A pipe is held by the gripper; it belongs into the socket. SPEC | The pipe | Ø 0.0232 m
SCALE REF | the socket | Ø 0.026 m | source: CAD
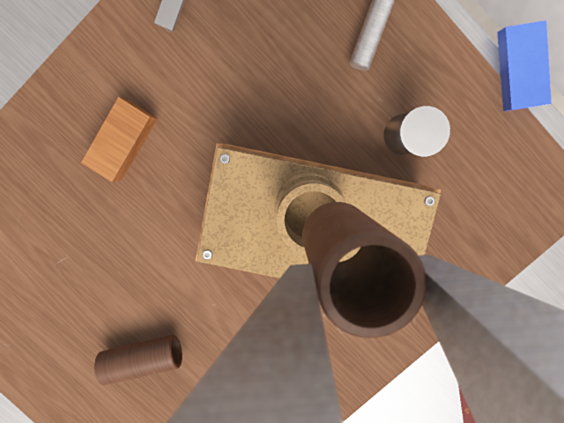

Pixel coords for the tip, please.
(336, 235)
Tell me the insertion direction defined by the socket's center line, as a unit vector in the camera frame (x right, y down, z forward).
[0.02, -0.15, 0.99]
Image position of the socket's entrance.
(313, 220)
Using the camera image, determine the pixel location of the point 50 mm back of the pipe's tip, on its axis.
(368, 281)
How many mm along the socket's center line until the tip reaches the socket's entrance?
Unclear from nearly end-on: about 29 to 49 mm. A side view would help.
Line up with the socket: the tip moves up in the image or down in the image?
Down
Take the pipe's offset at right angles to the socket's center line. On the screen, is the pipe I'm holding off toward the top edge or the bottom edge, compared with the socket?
top
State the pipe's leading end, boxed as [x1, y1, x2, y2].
[302, 201, 370, 269]
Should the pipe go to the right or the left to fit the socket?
It should go to the left.
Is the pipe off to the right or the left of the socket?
It's off to the right.
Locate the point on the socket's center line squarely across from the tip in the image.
(321, 242)
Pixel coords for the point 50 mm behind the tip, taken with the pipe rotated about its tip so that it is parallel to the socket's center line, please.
(362, 282)
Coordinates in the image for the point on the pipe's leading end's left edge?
(302, 235)
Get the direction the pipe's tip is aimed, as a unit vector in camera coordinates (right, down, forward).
[-0.01, -0.14, 0.99]
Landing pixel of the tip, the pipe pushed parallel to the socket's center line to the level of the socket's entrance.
(325, 215)
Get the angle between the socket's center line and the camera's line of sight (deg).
10.2 degrees
